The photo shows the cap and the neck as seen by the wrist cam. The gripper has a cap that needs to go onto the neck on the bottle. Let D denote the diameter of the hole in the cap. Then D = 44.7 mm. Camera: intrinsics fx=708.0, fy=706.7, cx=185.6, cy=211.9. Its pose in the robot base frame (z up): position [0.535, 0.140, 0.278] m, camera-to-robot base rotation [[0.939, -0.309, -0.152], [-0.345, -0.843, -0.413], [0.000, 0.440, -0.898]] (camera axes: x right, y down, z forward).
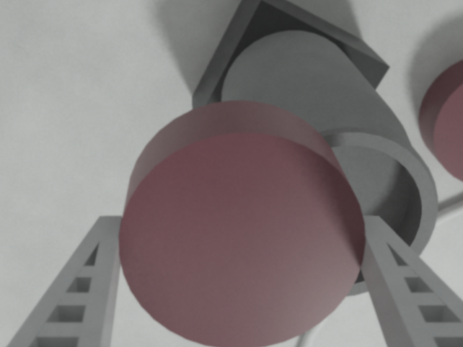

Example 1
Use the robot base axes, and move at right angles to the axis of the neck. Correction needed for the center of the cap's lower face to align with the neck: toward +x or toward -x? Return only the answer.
+x

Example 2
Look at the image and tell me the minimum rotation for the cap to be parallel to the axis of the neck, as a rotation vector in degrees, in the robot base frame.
[0, 0, 0]

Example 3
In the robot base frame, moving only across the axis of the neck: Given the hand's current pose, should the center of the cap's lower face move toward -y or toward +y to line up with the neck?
-y

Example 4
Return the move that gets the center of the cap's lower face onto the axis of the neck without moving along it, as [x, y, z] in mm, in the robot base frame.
[21.5, -13.4, 0.0]

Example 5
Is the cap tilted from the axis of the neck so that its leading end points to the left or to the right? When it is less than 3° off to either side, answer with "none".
none

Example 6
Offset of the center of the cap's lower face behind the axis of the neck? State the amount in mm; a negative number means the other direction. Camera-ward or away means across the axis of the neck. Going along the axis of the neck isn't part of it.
-12.8

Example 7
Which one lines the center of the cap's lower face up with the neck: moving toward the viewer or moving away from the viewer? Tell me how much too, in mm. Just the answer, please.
Away, 12.8 mm

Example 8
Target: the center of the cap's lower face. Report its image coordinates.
(235, 205)

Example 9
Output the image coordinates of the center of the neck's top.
(342, 219)

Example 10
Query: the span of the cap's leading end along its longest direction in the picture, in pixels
218 px

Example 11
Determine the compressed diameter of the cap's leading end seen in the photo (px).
195 px

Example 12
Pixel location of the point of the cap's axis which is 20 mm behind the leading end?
(241, 248)

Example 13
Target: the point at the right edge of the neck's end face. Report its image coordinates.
(434, 192)

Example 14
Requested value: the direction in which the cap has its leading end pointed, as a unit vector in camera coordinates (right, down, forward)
[0.00, -0.43, 0.90]

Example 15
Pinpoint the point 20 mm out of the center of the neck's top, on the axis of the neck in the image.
(362, 263)

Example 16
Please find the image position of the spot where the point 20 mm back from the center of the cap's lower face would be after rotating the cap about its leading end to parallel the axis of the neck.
(241, 249)

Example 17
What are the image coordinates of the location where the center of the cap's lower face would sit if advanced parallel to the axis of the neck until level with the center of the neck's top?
(234, 198)

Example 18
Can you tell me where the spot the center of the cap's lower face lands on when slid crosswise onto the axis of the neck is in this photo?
(345, 225)
